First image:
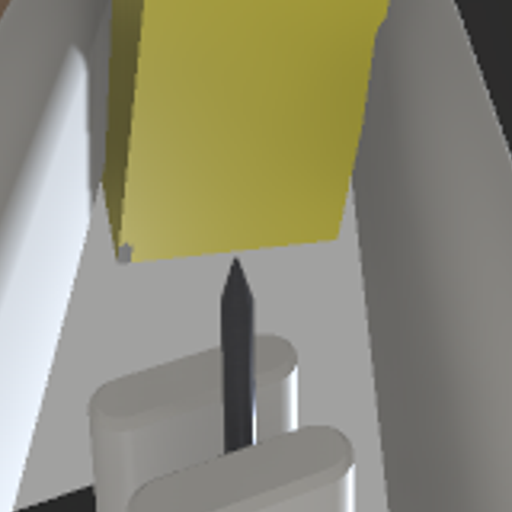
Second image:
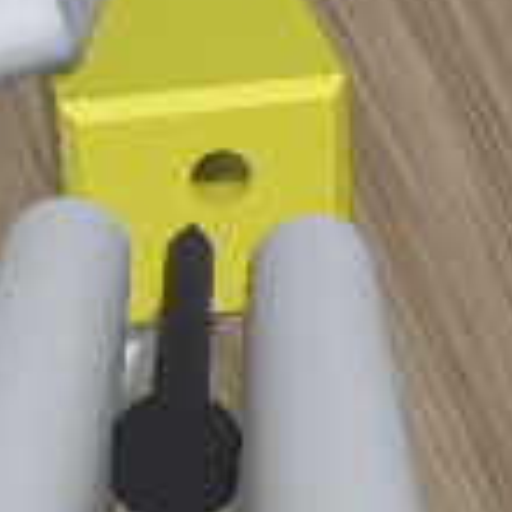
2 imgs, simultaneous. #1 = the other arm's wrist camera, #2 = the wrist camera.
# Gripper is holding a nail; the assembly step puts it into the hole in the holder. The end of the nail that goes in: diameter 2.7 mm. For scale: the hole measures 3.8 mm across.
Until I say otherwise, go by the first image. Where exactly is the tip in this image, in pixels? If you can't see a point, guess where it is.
(235, 258)
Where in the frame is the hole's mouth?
(231, 167)
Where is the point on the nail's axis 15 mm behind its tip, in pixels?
(239, 405)
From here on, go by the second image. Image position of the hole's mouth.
(221, 178)
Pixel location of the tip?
(191, 226)
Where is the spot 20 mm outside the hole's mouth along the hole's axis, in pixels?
(280, 343)
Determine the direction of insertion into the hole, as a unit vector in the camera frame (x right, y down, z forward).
[-0.18, -0.38, 0.91]
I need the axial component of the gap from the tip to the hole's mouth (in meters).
0.0071 m
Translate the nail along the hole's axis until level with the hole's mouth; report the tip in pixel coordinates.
(175, 174)
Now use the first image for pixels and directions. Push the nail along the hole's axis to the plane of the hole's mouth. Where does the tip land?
(246, 191)
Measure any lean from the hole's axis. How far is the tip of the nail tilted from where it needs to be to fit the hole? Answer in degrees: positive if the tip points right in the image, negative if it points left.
-9°
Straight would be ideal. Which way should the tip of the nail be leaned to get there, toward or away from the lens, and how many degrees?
Toward the lens, 6°
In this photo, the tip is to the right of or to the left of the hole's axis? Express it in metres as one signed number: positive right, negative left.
+0.0015
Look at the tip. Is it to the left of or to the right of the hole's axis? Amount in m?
Right, 0.0015 m
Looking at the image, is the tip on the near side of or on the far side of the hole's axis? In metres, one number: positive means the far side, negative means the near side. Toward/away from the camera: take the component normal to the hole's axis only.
-0.0024
